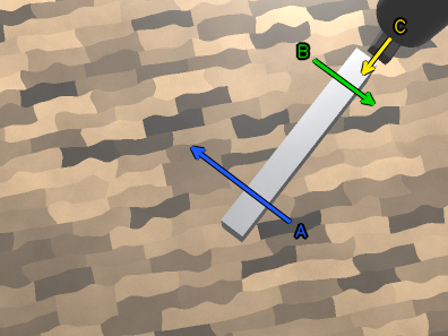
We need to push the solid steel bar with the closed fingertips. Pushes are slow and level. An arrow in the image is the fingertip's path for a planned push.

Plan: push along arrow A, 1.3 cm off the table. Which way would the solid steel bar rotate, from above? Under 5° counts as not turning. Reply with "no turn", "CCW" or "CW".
CW
